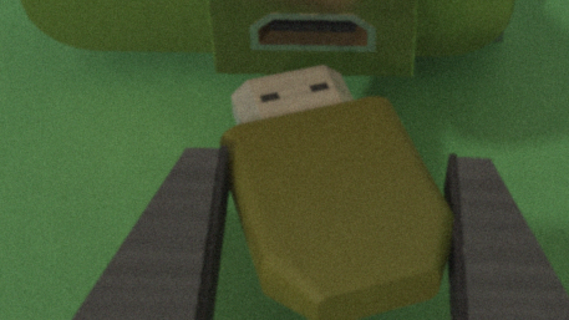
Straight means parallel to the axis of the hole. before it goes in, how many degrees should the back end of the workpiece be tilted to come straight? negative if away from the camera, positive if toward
-11.4°
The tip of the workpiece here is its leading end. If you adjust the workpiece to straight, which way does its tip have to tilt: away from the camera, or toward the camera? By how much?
Toward the camera, 11.4 degrees
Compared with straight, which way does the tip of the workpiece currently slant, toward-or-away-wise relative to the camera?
Away from the camera
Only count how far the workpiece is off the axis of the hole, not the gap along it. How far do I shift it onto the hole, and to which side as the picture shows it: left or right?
2.9 mm to the right
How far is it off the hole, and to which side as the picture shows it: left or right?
2.9 mm to the left
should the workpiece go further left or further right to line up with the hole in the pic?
further right
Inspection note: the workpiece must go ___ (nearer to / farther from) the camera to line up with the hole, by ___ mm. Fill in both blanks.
Nearer to, 1.3 mm
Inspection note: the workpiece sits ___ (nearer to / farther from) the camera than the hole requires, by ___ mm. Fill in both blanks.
Farther from, 1.3 mm
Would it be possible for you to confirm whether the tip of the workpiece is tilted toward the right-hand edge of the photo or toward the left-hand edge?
It is tilted toward the left-hand edge.
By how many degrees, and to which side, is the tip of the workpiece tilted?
18.3° to the left
